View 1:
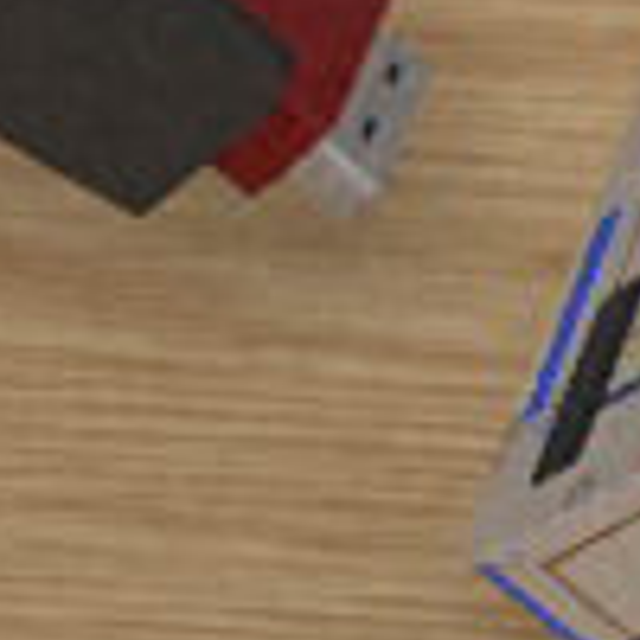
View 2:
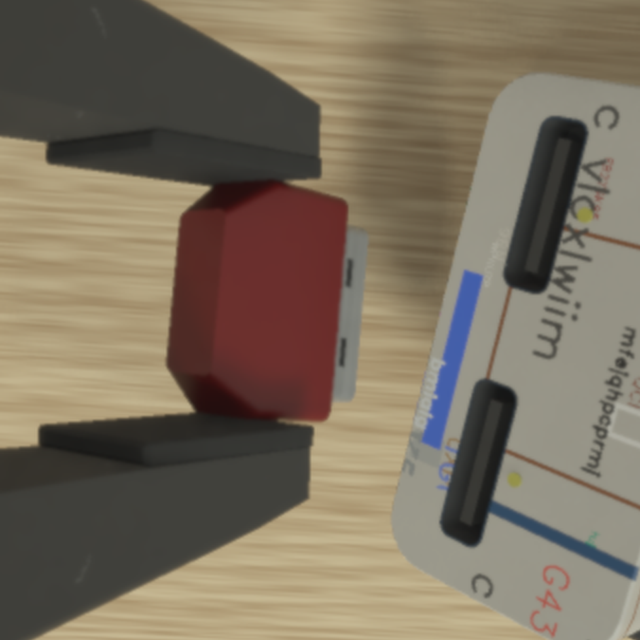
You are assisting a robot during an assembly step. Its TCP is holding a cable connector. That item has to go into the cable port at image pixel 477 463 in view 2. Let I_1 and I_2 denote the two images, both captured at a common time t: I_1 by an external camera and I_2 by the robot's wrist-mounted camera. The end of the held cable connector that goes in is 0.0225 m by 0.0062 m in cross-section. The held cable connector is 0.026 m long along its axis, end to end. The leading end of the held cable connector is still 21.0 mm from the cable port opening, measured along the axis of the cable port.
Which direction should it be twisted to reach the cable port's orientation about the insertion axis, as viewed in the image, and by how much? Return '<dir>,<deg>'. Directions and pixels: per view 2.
clockwise,14

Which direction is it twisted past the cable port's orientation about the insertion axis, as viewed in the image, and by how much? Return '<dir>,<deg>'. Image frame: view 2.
counterclockwise,14

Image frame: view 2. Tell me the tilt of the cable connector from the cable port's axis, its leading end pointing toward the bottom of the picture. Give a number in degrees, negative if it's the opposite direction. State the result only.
+5

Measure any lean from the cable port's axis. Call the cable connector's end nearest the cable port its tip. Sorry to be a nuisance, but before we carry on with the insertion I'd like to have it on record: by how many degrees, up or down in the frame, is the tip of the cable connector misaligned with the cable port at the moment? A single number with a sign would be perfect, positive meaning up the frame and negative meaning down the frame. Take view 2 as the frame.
-5°

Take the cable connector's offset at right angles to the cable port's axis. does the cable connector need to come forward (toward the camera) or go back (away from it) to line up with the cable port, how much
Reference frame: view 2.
forward, 5 mm

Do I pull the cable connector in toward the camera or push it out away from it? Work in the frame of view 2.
Pull it in toward the camera, 5 mm.

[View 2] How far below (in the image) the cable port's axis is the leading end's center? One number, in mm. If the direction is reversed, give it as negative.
-21

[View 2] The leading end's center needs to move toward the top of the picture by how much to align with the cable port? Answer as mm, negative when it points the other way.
-21
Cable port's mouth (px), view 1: [590, 378]
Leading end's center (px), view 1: [386, 145]
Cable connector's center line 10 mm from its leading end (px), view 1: [303, 71]
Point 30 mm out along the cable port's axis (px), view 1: [333, 165]
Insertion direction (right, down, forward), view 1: [0.71, 0.60, 0.38]
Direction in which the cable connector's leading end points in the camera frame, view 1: [0.71, 0.64, 0.30]
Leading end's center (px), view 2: [344, 314]
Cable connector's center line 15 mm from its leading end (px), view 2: [264, 302]
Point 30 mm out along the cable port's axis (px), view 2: [342, 486]
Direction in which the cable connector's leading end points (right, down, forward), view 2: [0.68, 0.10, 0.72]
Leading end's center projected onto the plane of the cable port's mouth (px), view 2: [435, 316]
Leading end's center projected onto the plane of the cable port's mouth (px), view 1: [558, 288]
